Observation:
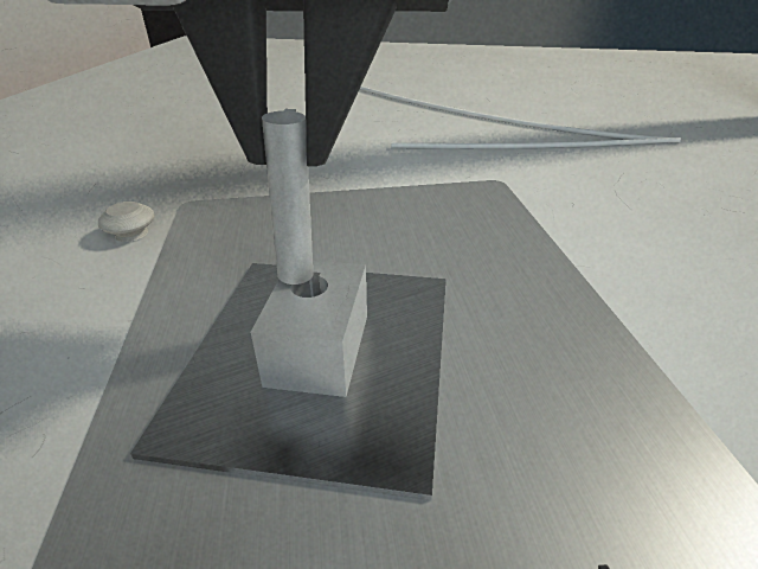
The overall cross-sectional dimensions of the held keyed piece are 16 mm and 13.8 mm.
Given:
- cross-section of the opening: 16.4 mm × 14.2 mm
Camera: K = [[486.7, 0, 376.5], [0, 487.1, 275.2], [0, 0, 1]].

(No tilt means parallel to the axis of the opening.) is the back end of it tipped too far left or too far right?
right
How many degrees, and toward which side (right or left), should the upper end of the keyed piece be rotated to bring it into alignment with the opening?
2.5° to the left
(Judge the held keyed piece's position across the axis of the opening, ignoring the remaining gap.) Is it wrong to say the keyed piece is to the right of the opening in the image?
Yes
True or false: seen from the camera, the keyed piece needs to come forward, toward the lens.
True
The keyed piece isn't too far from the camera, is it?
Yes, it is.
